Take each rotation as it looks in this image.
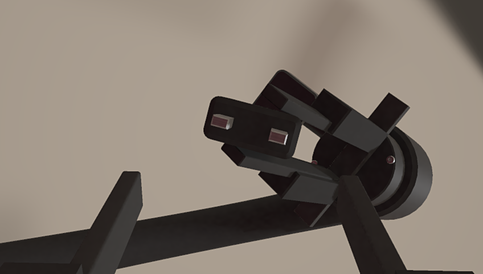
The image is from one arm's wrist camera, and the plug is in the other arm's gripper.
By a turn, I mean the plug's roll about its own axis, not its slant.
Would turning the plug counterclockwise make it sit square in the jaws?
no
